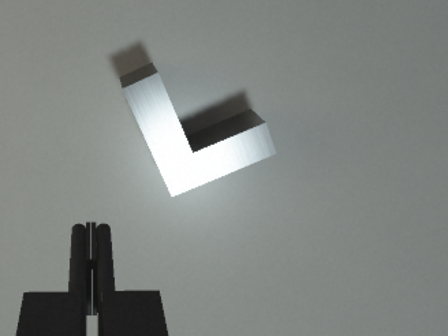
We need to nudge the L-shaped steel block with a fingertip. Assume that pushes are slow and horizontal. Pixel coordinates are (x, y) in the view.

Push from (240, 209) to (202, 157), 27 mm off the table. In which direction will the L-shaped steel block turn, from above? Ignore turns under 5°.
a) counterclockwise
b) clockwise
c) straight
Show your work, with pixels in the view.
In the view, it goes mostly up.
The center of mass is at (187, 135). Projected to the push's height, it's at (190, 141).
The push's line passes through the center of mass.
Pushing up, through the center of mass, slides it with almost no turn.
Answer: c
